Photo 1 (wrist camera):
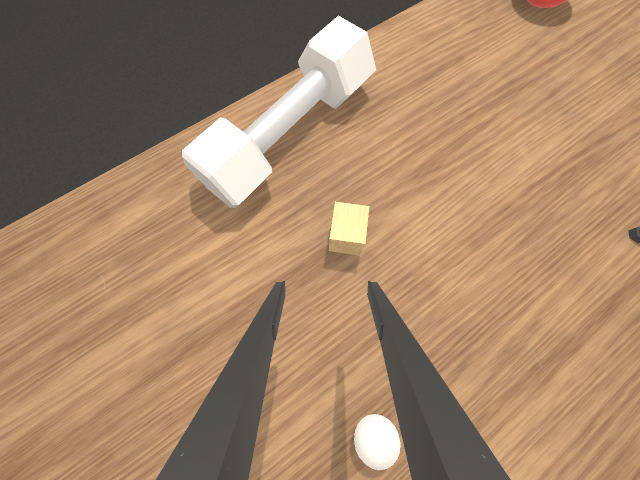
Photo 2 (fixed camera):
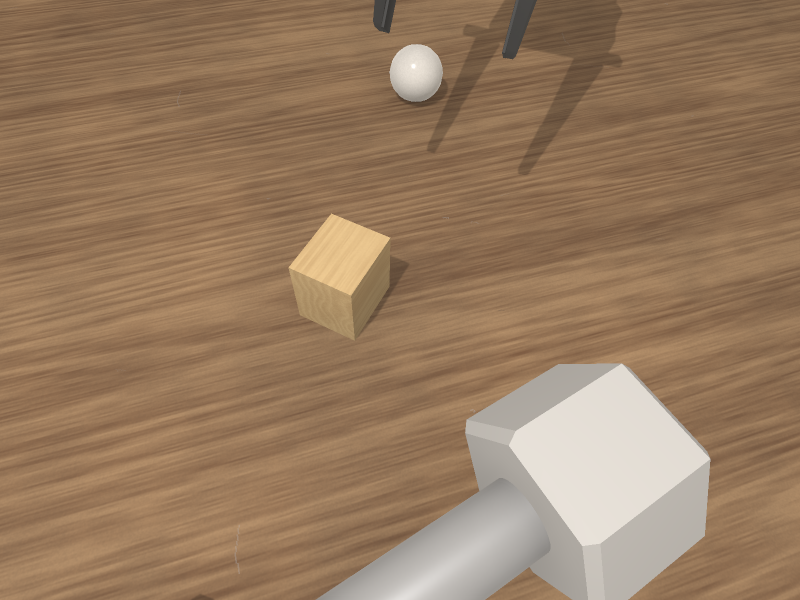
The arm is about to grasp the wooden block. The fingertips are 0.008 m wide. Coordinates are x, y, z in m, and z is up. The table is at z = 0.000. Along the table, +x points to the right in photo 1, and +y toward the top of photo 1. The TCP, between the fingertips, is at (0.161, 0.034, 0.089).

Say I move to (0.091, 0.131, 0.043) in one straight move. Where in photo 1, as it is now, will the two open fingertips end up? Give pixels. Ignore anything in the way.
(207, 172) and (261, 172)

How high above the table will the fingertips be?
0.043 m

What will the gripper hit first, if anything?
The dumbbell
